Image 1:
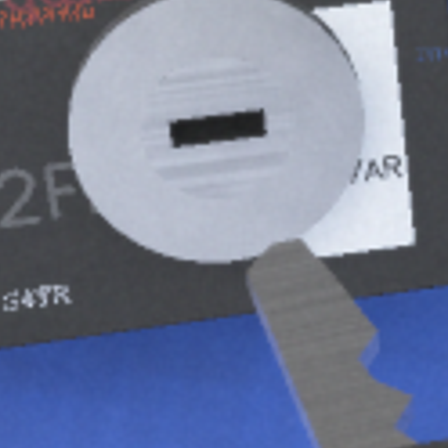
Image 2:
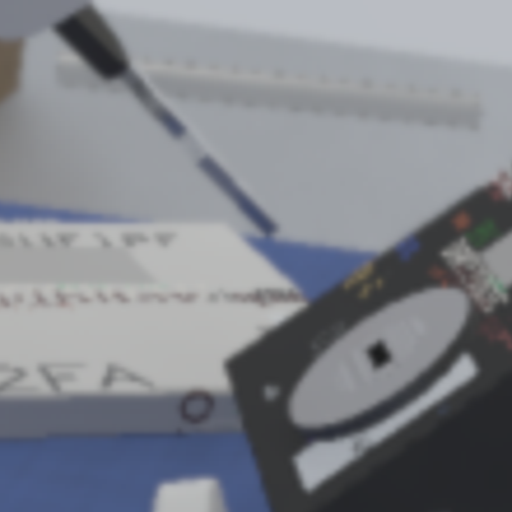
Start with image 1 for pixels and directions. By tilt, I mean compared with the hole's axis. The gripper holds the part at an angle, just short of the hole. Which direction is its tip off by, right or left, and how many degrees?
Left, 9 degrees
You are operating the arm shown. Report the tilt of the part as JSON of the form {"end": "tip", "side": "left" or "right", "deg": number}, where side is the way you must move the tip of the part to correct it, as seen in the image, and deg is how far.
{"end": "tip", "side": "right", "deg": 9}
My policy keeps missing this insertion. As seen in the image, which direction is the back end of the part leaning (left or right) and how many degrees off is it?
Right, 9 degrees
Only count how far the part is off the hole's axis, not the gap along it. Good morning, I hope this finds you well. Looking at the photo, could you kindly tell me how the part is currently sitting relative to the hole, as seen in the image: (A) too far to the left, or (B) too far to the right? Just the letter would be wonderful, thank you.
B
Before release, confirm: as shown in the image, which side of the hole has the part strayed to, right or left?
Right
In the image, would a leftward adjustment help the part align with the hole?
Yes
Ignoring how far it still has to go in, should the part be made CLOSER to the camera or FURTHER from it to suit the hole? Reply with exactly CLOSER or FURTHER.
CLOSER
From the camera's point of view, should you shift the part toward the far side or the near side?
The near side
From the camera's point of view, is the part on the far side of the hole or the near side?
The far side
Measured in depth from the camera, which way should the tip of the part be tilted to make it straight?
Away from the camera
